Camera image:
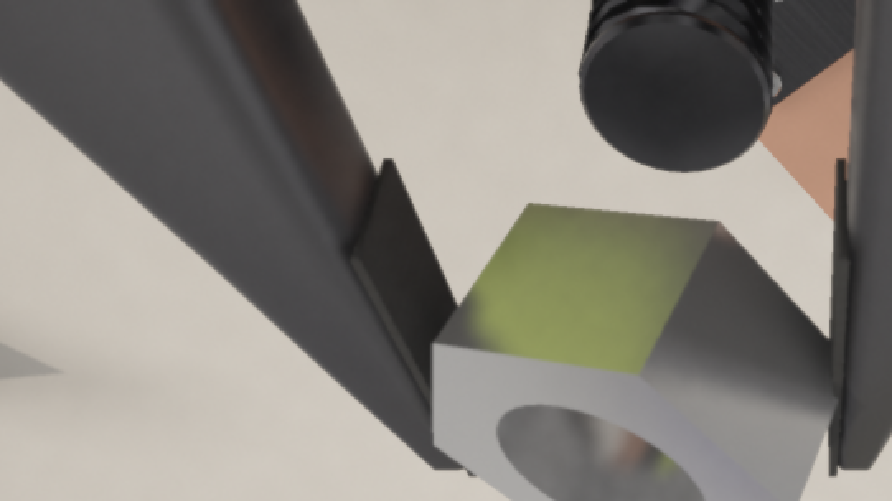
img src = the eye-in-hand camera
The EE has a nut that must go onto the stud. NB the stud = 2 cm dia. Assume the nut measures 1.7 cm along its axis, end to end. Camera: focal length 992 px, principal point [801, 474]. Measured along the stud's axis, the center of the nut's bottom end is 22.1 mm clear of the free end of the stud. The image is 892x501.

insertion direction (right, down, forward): [0.00, -0.86, 0.51]

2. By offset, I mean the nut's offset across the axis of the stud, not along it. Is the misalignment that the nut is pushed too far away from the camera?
Yes

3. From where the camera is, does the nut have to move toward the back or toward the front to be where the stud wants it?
front
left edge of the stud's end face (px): [584, 90]

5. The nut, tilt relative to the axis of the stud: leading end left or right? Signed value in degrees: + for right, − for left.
18

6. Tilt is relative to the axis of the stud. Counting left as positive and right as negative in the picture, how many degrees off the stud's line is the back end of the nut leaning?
18°

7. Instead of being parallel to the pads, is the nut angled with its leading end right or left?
right
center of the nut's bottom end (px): [674, 336]
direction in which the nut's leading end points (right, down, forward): [0.32, -0.81, 0.50]
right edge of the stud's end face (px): [763, 116]

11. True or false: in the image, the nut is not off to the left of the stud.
True

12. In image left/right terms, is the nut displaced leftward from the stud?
No
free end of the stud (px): [675, 103]
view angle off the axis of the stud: 39°
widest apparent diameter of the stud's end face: 183 px
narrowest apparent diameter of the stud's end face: 146 px
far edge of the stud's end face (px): [669, 171]
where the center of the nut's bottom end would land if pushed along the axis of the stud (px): [687, 177]
